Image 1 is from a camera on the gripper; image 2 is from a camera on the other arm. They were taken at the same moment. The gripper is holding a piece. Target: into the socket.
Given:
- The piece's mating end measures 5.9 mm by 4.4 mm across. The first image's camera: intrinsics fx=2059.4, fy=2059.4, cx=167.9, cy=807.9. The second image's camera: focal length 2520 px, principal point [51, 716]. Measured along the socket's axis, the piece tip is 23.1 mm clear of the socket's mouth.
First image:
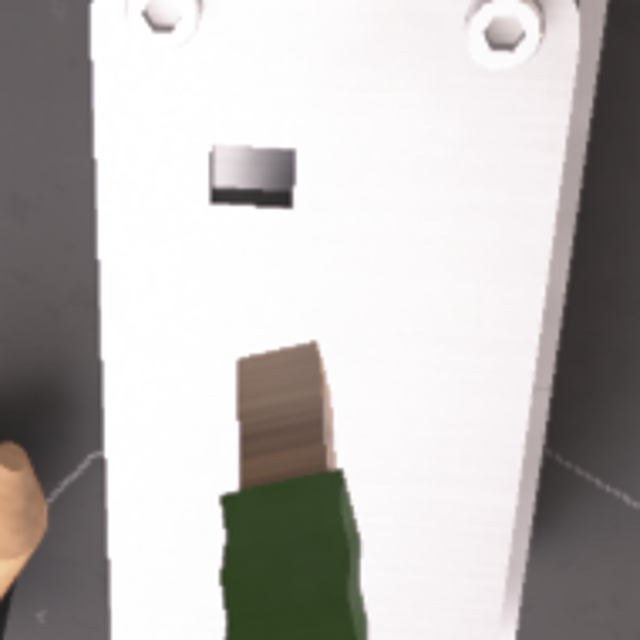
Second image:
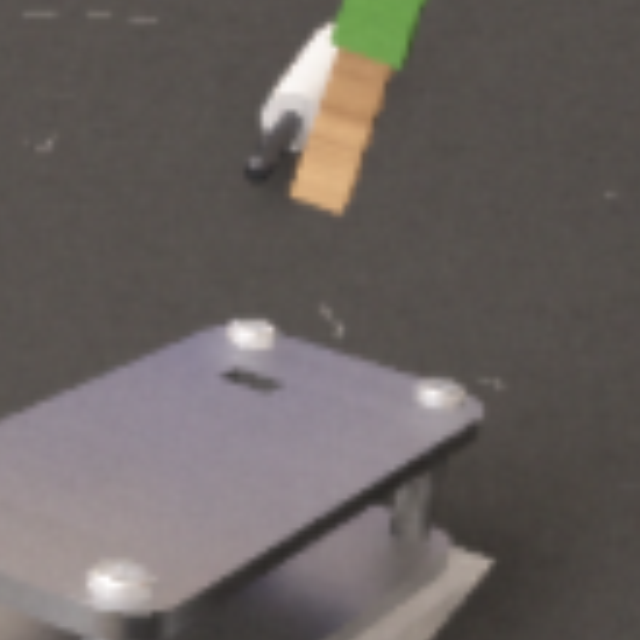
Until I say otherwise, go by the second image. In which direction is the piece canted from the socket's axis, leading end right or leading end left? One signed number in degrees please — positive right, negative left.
-7

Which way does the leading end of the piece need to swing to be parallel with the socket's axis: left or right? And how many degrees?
right, 7 degrees

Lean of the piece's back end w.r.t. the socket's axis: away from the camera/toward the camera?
toward

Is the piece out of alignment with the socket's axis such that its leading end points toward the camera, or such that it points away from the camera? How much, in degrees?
away, 3 degrees

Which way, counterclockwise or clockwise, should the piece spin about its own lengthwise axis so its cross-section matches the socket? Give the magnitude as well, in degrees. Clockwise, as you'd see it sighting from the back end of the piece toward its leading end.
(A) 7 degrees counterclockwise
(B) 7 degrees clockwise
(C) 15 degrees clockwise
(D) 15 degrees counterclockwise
C

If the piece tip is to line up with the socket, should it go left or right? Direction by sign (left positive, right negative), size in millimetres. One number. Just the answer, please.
3.5

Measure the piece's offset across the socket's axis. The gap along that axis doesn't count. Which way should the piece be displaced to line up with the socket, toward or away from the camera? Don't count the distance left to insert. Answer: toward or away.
away
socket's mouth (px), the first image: [252, 177]
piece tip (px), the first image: [283, 373]
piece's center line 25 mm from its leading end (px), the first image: [294, 595]
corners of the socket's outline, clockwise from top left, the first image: [209, 142], [297, 148], [294, 210], [209, 205]
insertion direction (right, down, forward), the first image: [0.14, -0.70, 0.70]
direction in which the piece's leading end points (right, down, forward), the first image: [0.01, -0.70, 0.71]
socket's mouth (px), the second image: [252, 380]
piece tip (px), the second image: [319, 200]
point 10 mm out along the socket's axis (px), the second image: [267, 297]
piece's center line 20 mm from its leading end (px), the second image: [377, 23]
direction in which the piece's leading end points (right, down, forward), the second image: [-0.25, 0.83, 0.50]
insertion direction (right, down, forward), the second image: [-0.14, 0.88, 0.45]
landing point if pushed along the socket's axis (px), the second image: [280, 398]
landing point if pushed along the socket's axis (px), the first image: [314, 211]
